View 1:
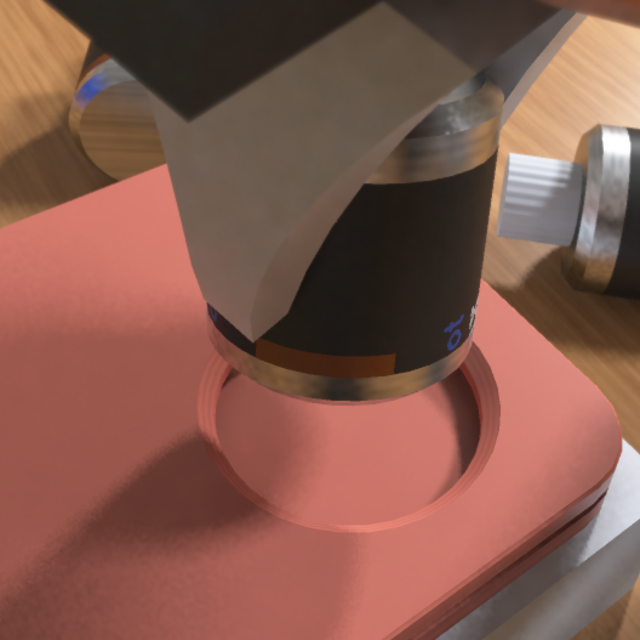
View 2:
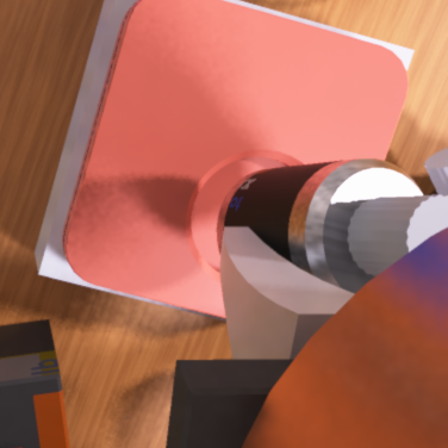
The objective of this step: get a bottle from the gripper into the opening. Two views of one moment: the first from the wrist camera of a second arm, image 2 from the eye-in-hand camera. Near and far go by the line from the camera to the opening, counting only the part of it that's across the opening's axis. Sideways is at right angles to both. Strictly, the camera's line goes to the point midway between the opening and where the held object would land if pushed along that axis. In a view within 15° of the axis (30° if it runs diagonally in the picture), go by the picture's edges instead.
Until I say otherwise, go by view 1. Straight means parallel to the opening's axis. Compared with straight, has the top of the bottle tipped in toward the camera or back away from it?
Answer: It has tipped 17 degrees back away from the camera.
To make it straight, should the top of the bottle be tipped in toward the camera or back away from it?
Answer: It should be tipped 17 degrees in toward the camera.
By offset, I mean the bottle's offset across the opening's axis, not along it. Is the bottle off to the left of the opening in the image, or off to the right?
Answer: It's off to the left.
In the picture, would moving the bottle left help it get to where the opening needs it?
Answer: No
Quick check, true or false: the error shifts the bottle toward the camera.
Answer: True
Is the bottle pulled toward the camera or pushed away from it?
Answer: pulled
